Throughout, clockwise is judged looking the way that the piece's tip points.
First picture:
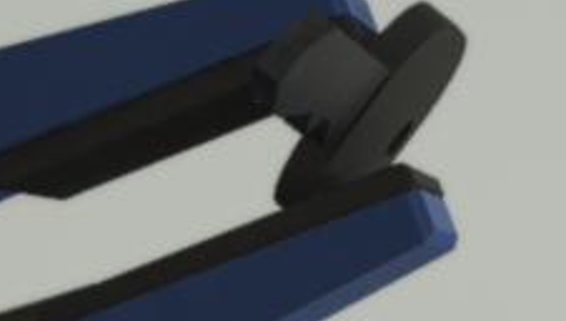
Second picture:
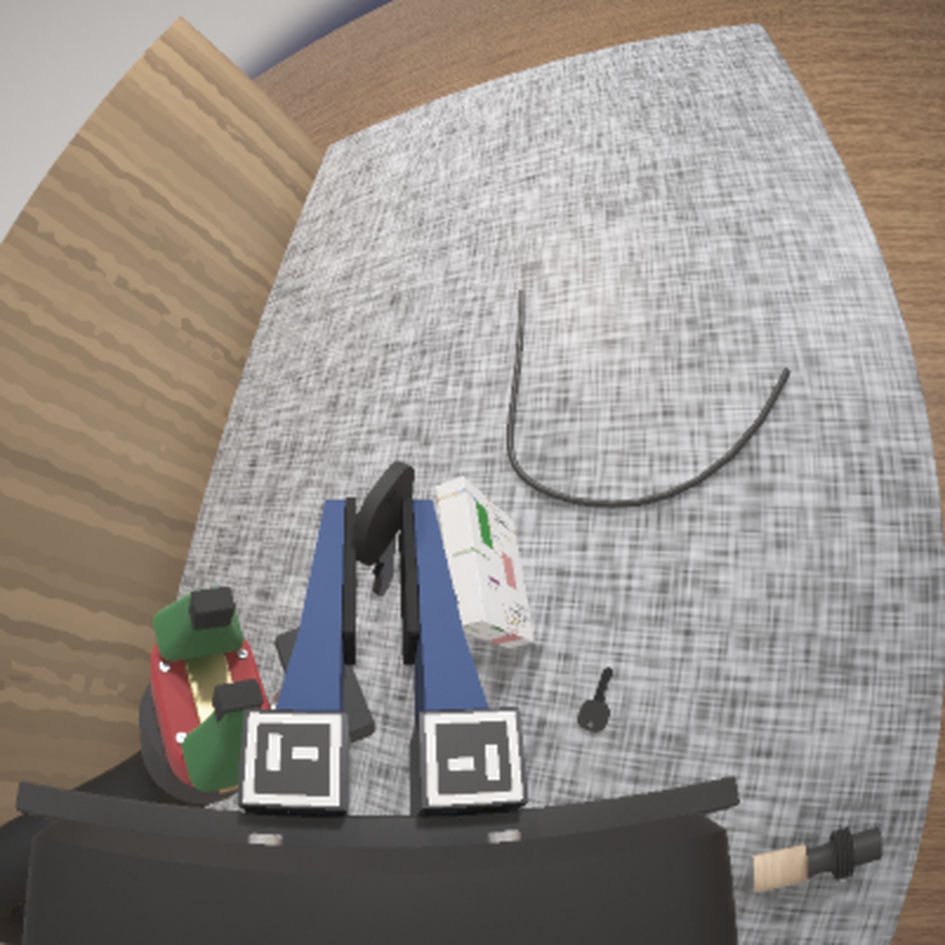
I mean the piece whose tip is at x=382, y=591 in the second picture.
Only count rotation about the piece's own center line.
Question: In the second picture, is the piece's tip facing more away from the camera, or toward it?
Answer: Away
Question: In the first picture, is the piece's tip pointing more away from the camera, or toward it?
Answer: Toward
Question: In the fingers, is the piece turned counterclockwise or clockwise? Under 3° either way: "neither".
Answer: Clockwise
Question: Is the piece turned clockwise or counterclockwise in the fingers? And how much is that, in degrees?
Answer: Clockwise, 31°
